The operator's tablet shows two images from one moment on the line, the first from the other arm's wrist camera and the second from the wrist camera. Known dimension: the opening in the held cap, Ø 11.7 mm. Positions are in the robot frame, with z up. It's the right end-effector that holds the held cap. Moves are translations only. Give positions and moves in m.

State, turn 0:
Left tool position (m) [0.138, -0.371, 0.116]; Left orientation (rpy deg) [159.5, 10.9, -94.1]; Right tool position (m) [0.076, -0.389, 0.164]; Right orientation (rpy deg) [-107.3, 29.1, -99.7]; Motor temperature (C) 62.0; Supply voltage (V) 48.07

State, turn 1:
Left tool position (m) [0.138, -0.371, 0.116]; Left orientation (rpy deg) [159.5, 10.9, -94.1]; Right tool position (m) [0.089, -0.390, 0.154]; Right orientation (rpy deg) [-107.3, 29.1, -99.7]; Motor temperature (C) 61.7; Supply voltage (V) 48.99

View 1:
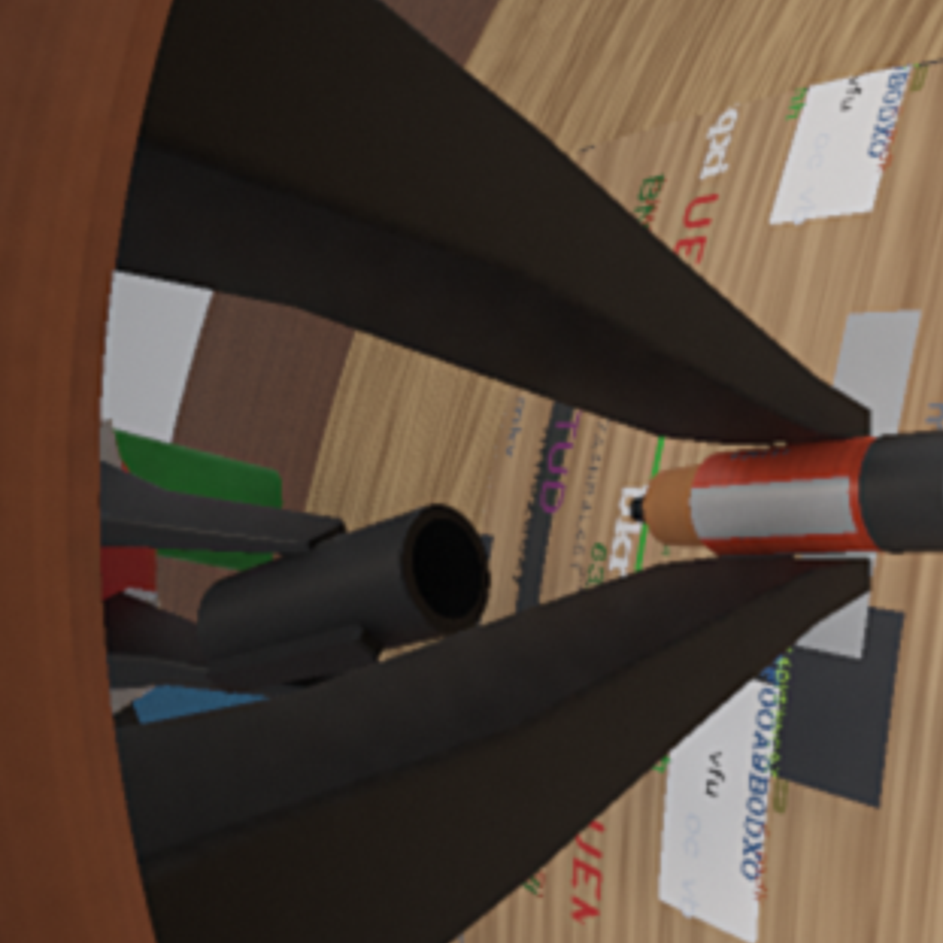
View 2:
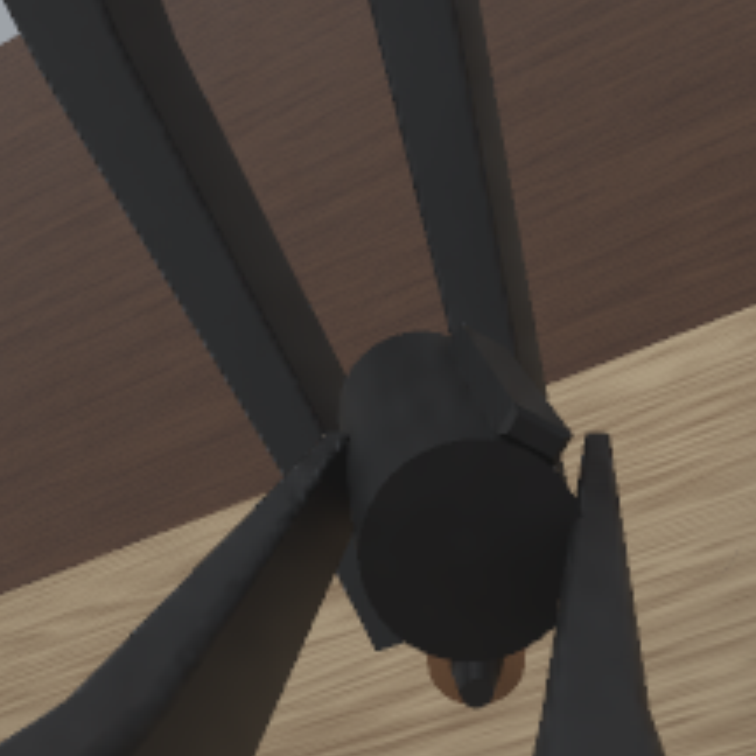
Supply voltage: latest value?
48.99 V
